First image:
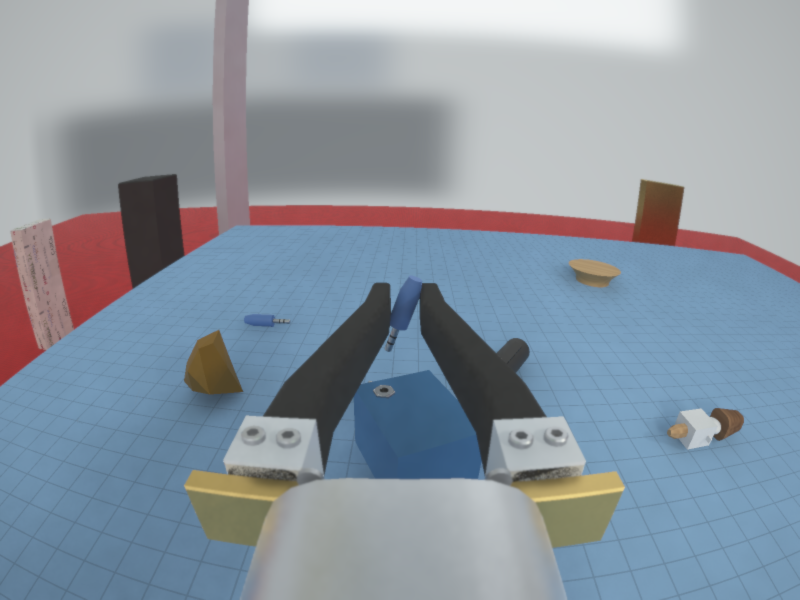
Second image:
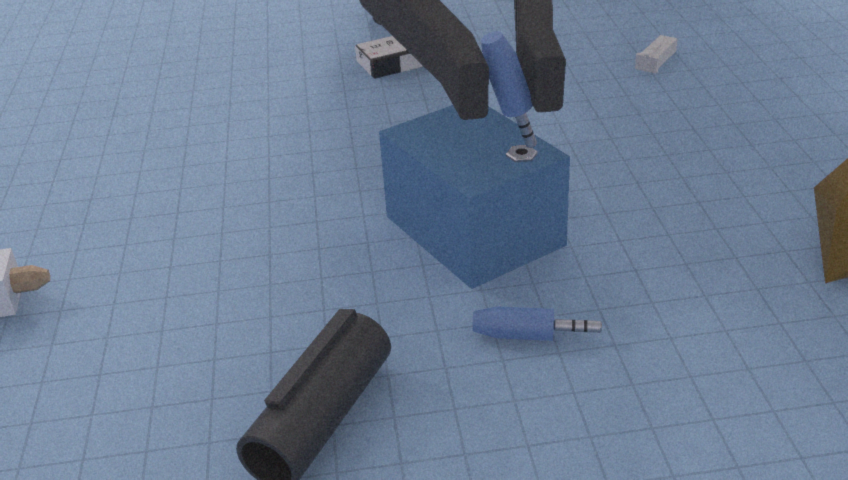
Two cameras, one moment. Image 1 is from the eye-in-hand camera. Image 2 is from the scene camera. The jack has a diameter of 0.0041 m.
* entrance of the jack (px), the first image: (384, 390)
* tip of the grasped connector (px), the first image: (387, 350)
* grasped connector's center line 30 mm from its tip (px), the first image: (409, 294)
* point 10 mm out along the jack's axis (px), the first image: (384, 371)
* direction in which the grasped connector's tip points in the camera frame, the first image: [-0.34, 0.88, 0.35]
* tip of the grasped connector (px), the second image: (531, 145)
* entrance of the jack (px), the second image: (521, 151)
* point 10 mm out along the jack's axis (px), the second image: (521, 123)
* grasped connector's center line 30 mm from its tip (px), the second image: (500, 60)
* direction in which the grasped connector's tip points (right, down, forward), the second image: [0.36, 0.73, 0.59]
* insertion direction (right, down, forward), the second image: [0.05, 0.81, 0.58]
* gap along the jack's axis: 11.5 mm
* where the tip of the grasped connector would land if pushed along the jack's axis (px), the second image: (531, 178)
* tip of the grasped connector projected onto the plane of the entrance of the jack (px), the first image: (387, 371)
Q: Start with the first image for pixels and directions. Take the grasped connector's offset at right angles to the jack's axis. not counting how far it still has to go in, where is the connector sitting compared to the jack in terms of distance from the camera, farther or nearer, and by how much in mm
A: farther, 16.2 mm
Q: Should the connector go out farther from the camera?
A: No
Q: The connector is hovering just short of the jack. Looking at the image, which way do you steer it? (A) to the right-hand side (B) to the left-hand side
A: B
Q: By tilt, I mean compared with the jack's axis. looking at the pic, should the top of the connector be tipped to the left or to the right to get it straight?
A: left
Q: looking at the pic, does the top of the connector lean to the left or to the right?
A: right
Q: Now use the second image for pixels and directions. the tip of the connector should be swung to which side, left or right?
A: left
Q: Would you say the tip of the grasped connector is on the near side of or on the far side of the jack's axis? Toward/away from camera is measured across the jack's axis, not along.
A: near side
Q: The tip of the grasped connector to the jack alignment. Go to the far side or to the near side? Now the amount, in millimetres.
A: far side, 16.0 mm
